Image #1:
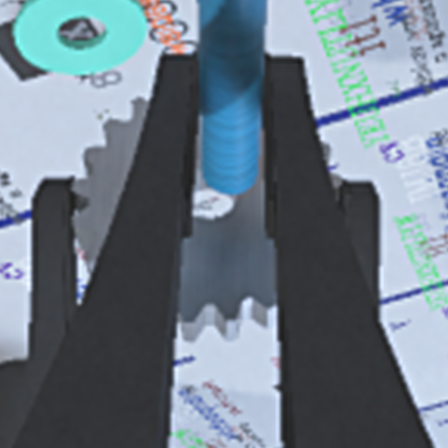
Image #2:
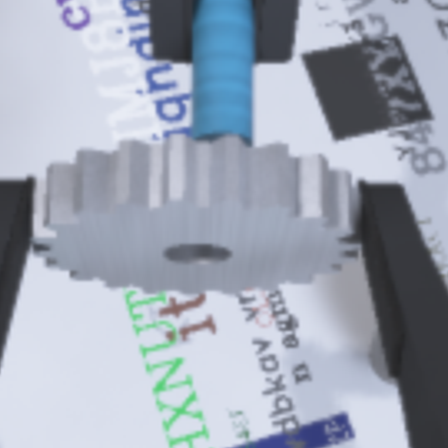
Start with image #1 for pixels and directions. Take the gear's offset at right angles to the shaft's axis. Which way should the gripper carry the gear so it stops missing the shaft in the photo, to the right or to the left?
It should carry it to the right.
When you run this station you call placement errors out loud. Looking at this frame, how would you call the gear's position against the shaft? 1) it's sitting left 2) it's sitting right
1
